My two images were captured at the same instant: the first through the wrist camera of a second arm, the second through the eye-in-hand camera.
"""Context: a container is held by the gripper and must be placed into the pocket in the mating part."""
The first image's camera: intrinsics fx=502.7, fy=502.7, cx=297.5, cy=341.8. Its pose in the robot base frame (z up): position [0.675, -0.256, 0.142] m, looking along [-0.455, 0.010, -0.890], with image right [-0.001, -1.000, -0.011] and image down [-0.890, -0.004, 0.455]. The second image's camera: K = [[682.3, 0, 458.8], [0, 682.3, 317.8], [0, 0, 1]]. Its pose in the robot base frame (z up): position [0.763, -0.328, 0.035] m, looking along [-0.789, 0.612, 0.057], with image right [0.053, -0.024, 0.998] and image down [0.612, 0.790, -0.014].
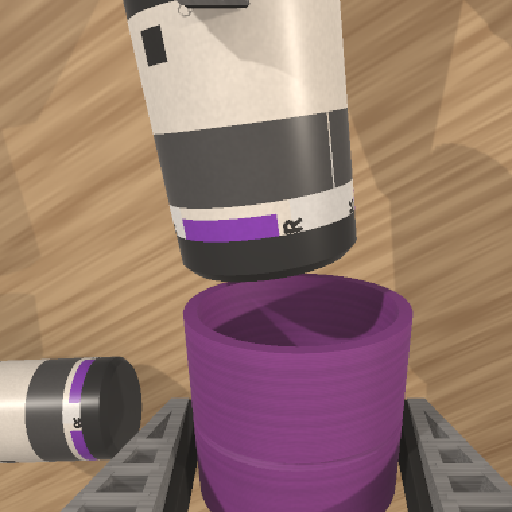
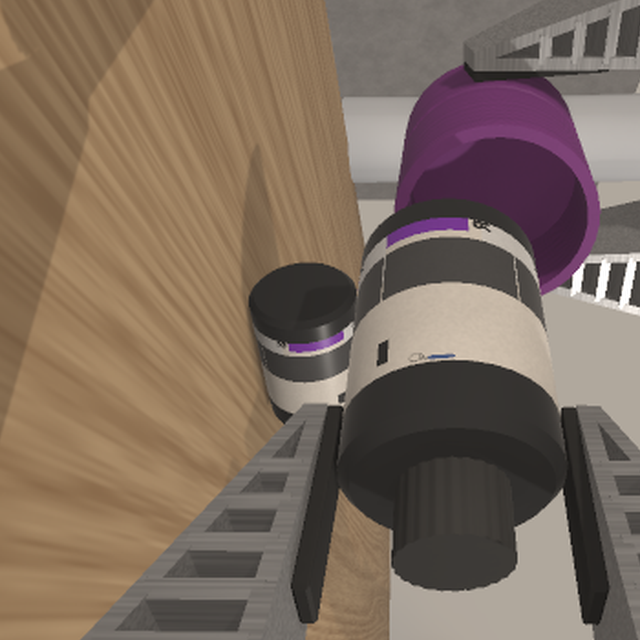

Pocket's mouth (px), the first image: (298, 305)
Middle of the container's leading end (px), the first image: (271, 255)
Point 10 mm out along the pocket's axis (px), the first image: (298, 254)
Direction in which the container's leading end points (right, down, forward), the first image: [0.12, 0.90, 0.43]
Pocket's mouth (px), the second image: (496, 224)
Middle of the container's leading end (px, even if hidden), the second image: (448, 264)
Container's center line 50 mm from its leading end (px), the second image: (452, 468)
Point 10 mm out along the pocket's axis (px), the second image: (498, 248)
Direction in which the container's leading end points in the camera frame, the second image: [-0.02, -0.70, 0.71]
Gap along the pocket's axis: 7.2 mm
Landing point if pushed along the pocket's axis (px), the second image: (448, 246)
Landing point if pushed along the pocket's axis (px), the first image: (271, 288)

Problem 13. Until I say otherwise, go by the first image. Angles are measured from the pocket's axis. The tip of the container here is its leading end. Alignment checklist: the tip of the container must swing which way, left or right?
left

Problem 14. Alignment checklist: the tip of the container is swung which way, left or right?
right

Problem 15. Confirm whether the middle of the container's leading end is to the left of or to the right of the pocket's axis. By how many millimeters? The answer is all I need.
Left, 5.3 mm

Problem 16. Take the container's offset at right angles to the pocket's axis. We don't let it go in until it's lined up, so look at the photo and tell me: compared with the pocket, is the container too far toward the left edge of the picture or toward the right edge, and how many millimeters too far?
Toward the left edge, 5.3 mm

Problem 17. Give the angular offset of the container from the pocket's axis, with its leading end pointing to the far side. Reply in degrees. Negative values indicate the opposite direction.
+1

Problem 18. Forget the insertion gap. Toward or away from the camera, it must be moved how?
Toward the camera

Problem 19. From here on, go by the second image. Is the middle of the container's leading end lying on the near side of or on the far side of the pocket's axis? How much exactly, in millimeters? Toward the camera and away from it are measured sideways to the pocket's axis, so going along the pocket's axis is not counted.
Far side, 5.1 mm
